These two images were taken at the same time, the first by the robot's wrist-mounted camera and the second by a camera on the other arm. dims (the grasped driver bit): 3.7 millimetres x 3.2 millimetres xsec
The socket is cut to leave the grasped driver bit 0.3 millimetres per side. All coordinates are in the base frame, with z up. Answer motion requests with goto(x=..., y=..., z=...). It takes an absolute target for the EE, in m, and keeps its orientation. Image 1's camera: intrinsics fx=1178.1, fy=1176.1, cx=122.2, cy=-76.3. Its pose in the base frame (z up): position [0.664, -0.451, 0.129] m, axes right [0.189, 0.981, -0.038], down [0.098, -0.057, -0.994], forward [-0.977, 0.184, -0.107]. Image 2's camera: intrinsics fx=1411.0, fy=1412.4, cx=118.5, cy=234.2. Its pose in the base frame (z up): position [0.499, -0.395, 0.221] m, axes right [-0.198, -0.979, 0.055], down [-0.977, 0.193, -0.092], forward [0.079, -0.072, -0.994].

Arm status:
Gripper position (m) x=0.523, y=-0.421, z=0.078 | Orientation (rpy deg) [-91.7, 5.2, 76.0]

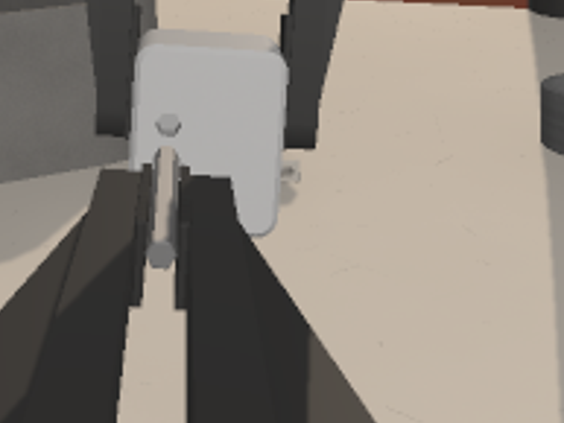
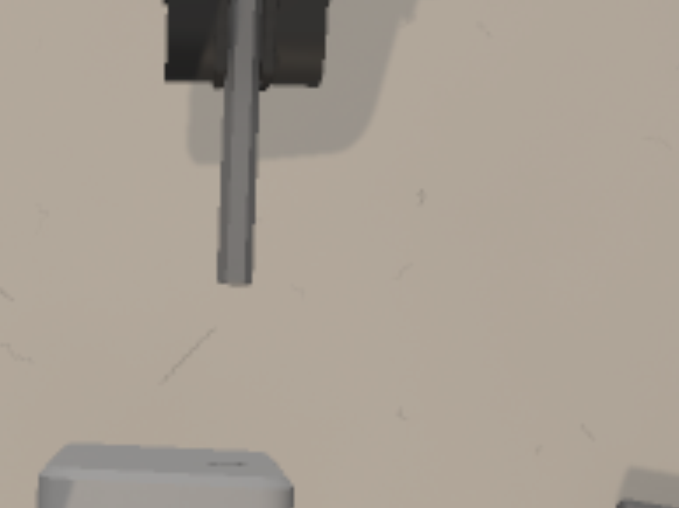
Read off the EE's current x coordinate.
0.523 m
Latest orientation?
[-91.7, 5.2, 76.0]
